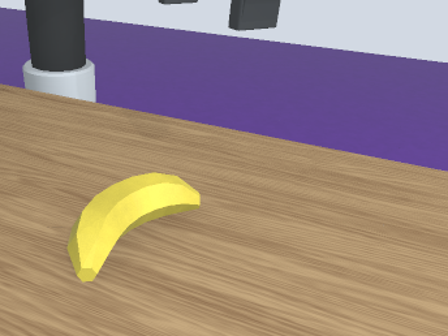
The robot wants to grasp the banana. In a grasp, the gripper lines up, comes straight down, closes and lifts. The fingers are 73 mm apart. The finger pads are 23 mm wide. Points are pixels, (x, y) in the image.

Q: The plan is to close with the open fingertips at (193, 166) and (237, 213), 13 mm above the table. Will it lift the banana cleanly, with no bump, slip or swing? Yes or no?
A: No
